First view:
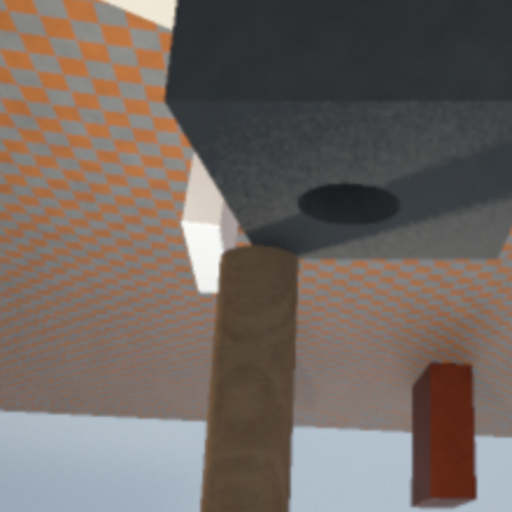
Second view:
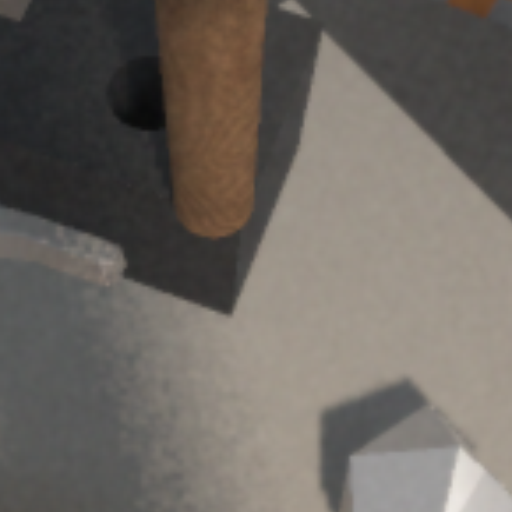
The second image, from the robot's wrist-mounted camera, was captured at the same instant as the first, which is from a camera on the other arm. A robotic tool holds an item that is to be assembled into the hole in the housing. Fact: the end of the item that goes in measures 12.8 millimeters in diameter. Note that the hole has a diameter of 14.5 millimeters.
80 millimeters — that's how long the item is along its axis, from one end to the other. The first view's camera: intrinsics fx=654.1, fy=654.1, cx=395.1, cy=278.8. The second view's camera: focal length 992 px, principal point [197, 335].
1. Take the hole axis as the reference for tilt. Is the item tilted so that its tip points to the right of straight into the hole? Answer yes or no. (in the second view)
yes
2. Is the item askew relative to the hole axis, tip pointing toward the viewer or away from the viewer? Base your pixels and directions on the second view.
Toward
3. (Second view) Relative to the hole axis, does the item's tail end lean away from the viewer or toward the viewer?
Away
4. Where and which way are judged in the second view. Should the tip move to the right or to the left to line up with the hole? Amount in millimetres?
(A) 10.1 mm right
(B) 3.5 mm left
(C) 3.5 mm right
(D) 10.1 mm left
D
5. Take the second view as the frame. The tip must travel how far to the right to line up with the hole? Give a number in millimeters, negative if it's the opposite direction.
-10.1
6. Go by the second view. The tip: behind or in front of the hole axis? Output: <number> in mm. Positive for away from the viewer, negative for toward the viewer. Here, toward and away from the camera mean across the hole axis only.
-21.5
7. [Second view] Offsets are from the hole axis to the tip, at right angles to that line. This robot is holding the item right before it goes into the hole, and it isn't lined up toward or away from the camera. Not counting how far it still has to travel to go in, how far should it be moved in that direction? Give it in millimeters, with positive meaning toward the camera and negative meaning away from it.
-21.5 mm
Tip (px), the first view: [259, 260]
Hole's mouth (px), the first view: [349, 205]
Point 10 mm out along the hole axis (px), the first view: [348, 273]
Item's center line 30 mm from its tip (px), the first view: [248, 448]
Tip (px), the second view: [213, 201]
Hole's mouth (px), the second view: [149, 93]
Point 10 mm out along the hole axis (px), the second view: [147, 58]
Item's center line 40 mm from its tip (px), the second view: [211, 47]
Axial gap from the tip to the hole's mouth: 2.0 mm
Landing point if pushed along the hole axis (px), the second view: [213, 207]
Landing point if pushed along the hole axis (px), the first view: [260, 248]
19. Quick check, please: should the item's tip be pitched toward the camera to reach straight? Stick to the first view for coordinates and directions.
Yes
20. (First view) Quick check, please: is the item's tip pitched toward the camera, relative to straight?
No
